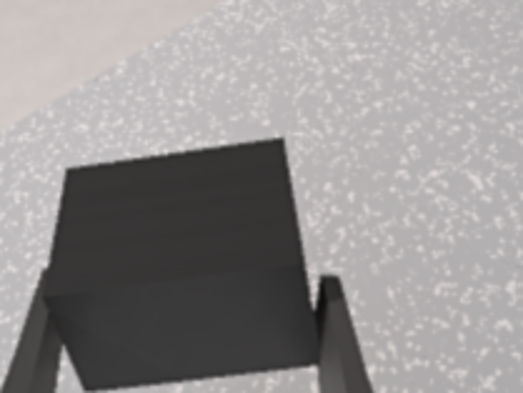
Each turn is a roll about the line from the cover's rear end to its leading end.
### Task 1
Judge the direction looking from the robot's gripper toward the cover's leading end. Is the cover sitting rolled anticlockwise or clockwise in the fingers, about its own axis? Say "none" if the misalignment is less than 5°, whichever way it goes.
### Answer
anticlockwise
